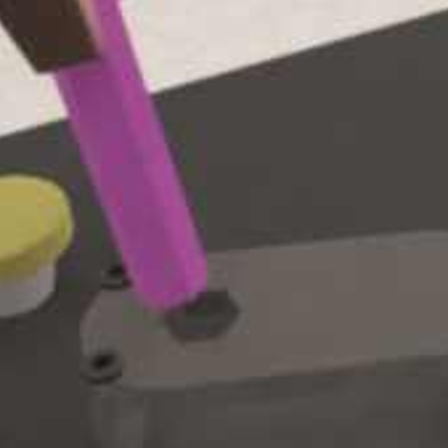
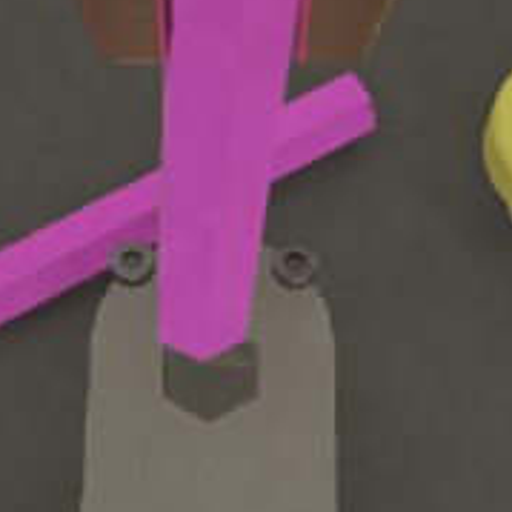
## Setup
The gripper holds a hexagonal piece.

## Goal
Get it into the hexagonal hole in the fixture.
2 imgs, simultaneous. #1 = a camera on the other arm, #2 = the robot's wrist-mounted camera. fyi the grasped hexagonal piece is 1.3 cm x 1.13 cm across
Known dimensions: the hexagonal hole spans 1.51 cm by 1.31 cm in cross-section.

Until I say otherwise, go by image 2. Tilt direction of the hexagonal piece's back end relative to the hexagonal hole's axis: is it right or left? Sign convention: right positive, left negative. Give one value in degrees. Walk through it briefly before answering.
Lower end at [200, 320]
50 mm back along its center line: [227, 37]
If it were straight, that would be at [191, 97]
The difference has a component of 38.4 px right
At about 10.5 px/mm, that's 38.4 / 10.5 = 3.7 mm
Its back end leans asin(3.7 / 50) = 4° that way, so its lower end points left
Answer: +4

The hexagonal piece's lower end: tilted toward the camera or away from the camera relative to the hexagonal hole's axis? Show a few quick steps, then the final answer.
Lower end at [200, 320]
50 mm back along its center line: [227, 37]
If it were straight, that would be at [191, 97]
The difference has a component of 63.0 px away from the camera
At about 8.81 px/mm, that's 63.0 / 8.81 = 7.2 mm
Its back end leans asin(7.2 / 50) = 8° that way, so its lower end points toward the camera
Answer: Toward

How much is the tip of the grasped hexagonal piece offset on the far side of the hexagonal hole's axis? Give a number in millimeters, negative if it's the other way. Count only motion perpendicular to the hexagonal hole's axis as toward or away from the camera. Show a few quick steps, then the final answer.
Image 2: lower end at [200, 320], hexagonal hole at [209, 369]
Image 1: lower end at [173, 286], hexagonal hole at [200, 313]
Let g be the gap along the axis, d the offset away from image 2's camera, and s the offset to the right in image 2
s ≈ -1.0 mm
In image 2 it looks 6.6 mm out along the axis: 0.38 g + 0.93 d + 0.01 s = 6.6
In image 1 it looks 5.5 mm out along the axis: 0.73 g + 0.06 d + 0.68 s = 5.5
Solving: g = 8.2 mm, d = 3.8 mm
Answer: +3.8

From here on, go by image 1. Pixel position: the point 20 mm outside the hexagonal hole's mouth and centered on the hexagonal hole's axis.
[187, 229]

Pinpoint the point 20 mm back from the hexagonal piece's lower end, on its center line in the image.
[141, 196]

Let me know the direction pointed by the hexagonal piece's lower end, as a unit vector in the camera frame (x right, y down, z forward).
[0.15, 0.87, 0.48]

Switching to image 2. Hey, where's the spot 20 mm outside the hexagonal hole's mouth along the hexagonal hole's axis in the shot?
[207, 308]

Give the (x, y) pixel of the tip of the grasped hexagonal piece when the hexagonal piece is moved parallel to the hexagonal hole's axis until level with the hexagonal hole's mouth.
[201, 345]

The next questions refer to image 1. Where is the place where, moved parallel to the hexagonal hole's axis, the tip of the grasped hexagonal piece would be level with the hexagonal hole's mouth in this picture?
[179, 320]
